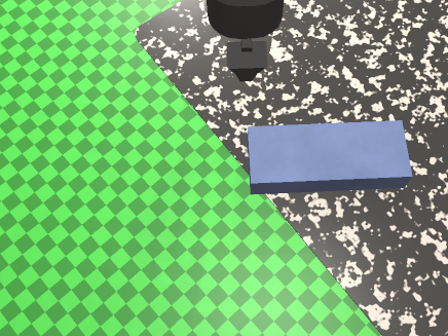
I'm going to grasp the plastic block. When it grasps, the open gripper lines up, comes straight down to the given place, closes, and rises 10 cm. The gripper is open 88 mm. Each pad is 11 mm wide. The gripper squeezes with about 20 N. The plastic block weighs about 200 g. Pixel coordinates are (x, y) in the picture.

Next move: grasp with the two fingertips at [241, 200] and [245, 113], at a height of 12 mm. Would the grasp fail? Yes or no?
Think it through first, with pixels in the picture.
Way in: clear.
The fingers overlap it by 17 mm from their tips.
They only catch its edge, so the first finger pushes it aside.
Answer: Yes
